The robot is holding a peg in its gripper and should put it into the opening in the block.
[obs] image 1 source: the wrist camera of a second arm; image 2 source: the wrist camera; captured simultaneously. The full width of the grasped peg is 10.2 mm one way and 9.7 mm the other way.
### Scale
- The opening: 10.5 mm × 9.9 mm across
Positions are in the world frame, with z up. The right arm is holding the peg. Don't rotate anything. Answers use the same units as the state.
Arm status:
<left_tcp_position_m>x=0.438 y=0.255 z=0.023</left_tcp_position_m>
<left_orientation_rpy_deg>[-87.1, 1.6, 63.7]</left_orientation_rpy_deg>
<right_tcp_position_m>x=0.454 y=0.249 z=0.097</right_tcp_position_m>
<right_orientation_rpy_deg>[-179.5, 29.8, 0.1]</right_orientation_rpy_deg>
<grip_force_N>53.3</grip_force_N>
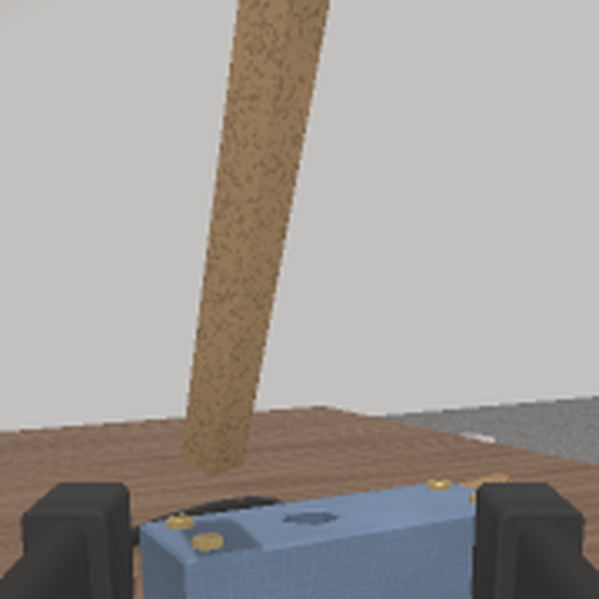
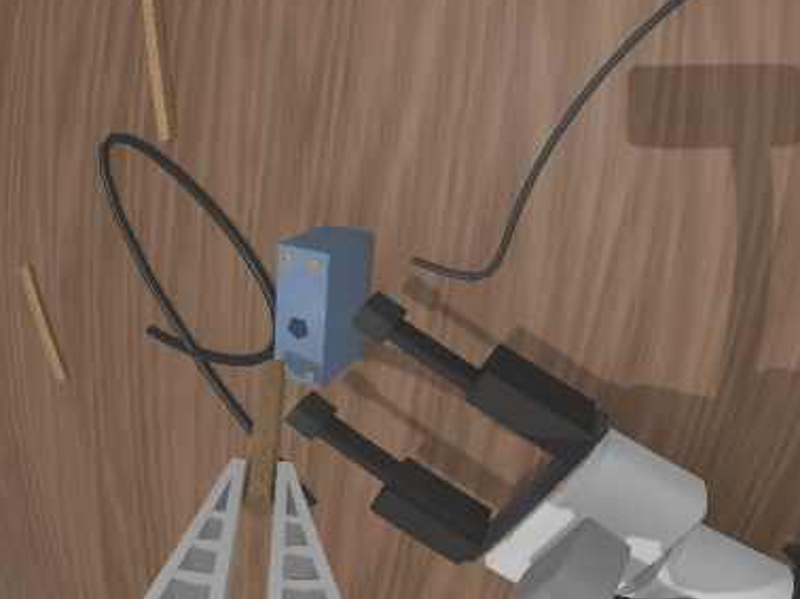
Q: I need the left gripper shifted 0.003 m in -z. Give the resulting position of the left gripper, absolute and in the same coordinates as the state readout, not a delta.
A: x=0.438 y=0.255 z=0.020

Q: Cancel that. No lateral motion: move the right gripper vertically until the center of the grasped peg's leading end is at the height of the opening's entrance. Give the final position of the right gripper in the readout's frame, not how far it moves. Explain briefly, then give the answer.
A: Now at x=0.454 y=0.249 z=0.097
Move by x=0.000 y=0.000 z=-0.012
x: 0.454 + 0.000 = 0.454
y: 0.249 + 0.000 = 0.249
z: 0.097 - 0.012 = 0.085
Answer: x=0.454 y=0.249 z=0.085
